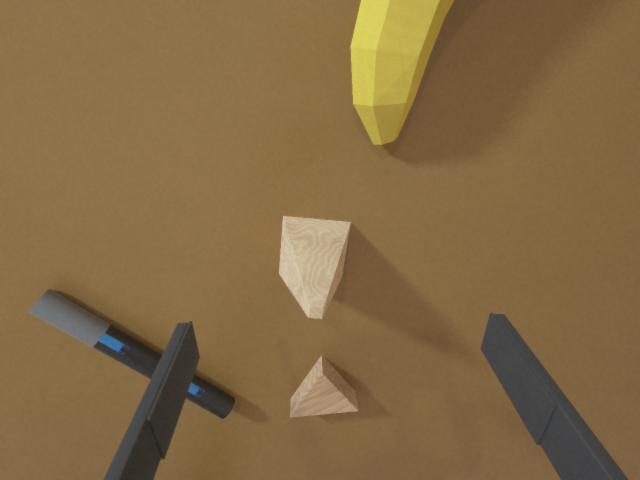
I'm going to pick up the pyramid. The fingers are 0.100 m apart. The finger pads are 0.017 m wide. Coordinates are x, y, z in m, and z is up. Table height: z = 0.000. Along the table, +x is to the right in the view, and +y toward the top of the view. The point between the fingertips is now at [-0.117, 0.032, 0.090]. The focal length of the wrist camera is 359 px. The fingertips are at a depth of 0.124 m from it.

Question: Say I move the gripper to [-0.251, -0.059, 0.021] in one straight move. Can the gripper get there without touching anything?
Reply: Yes

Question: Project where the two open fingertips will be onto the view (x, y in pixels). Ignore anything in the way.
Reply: [32, 376] and [194, 371]

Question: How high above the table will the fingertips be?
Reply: 0.021 m

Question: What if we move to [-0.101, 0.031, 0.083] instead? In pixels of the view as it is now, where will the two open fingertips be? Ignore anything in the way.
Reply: [247, 324] and [518, 317]

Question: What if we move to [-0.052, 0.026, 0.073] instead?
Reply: [375, 316] and [620, 309]
